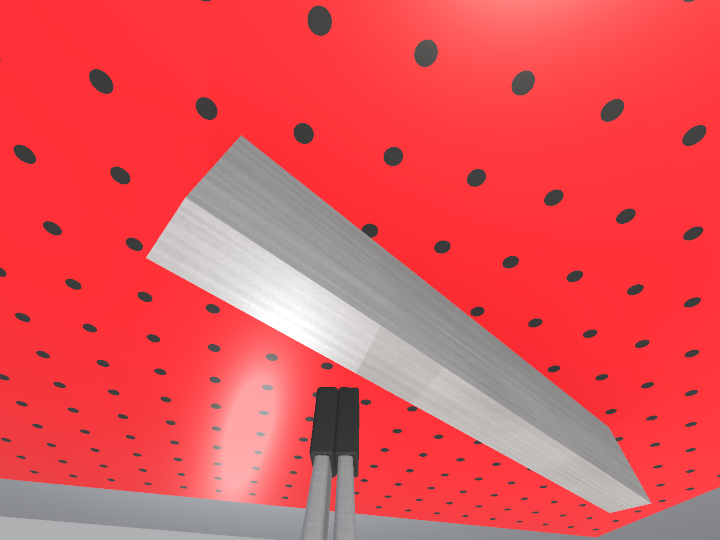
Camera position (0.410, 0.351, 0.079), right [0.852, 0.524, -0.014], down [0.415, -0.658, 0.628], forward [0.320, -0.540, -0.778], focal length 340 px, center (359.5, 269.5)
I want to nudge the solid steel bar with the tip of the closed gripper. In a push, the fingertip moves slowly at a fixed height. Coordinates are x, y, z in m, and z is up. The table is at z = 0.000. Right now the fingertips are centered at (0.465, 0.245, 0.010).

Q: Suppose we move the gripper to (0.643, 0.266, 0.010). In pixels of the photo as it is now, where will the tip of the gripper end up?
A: (660, 484)

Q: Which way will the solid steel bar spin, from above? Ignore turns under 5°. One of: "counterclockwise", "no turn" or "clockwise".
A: no turn

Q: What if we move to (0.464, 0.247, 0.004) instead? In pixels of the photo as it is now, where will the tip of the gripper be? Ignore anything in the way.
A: (338, 381)

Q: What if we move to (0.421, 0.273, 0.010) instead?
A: (252, 312)

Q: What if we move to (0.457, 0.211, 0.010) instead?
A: (282, 431)

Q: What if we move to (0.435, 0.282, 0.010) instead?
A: (310, 314)
